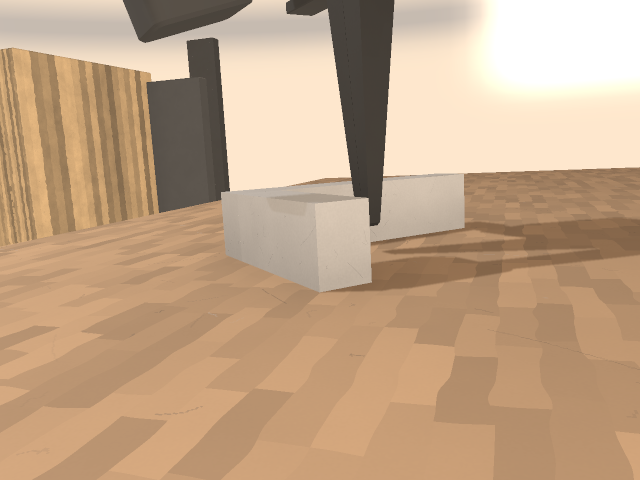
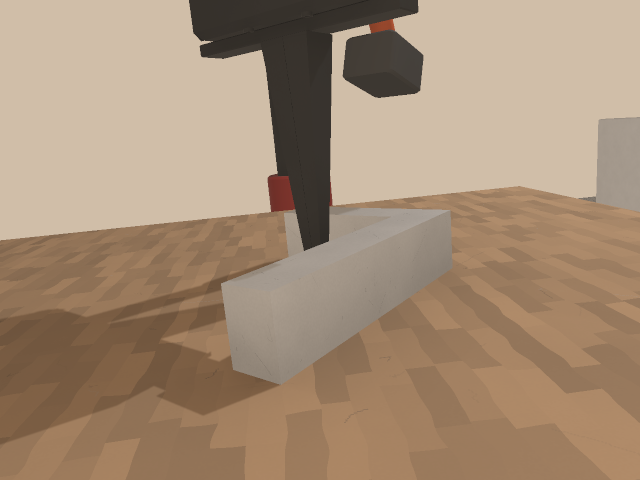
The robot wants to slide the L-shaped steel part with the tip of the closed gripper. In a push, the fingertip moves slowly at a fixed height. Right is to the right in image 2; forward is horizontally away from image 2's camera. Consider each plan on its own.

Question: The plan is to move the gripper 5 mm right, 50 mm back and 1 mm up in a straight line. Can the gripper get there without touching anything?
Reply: No

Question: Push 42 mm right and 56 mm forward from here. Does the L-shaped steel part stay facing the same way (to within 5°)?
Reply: No

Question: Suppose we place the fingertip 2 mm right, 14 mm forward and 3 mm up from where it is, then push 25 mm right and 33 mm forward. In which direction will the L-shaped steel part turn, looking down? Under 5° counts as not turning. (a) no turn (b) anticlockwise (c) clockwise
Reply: c

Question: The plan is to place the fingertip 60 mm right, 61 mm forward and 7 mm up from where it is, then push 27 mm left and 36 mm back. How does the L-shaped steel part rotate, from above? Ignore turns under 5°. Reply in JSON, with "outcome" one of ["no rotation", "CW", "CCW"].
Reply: {"outcome": "no rotation"}

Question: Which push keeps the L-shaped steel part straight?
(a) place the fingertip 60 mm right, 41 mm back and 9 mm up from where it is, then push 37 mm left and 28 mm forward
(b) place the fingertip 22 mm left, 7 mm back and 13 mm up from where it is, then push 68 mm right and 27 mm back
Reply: (a)

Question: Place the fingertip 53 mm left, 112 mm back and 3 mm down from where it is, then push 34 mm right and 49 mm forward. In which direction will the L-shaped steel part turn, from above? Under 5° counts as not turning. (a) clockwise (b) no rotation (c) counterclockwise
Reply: b

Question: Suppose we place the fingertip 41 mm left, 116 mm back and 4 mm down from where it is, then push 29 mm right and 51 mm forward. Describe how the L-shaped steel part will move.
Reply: It slides along with almost no turn.

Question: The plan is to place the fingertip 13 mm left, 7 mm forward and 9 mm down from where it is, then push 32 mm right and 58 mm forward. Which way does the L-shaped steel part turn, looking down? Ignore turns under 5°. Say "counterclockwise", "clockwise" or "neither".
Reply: clockwise

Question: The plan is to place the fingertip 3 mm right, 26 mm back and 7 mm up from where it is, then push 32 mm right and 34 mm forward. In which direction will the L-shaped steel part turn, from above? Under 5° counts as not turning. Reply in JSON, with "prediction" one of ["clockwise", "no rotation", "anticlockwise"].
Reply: {"prediction": "no rotation"}

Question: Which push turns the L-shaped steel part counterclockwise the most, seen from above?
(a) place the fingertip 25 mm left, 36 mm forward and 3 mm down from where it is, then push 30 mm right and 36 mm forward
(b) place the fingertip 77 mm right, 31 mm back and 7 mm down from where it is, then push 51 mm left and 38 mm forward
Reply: (b)

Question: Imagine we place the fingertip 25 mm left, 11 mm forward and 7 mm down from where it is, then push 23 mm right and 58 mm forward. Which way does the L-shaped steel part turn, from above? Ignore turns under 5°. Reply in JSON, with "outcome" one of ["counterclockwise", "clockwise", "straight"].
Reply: {"outcome": "clockwise"}

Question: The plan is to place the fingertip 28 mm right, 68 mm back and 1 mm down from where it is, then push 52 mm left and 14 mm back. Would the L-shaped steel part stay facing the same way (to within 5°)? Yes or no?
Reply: No
